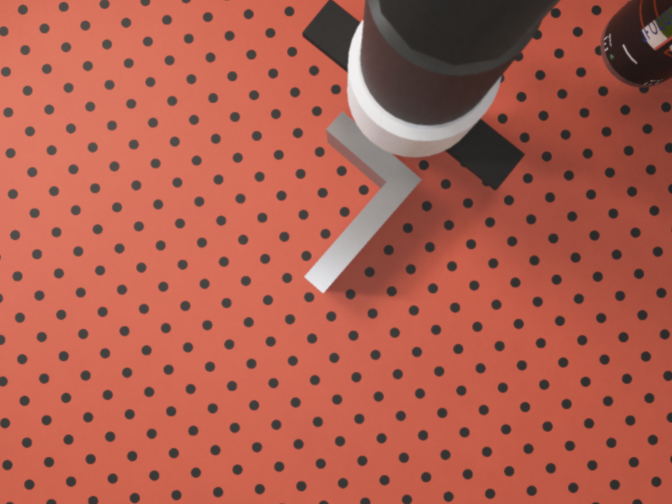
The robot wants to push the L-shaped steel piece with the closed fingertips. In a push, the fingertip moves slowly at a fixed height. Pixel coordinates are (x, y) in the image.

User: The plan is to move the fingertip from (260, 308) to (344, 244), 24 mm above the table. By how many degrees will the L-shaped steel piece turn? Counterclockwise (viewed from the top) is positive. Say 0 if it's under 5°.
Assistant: 12
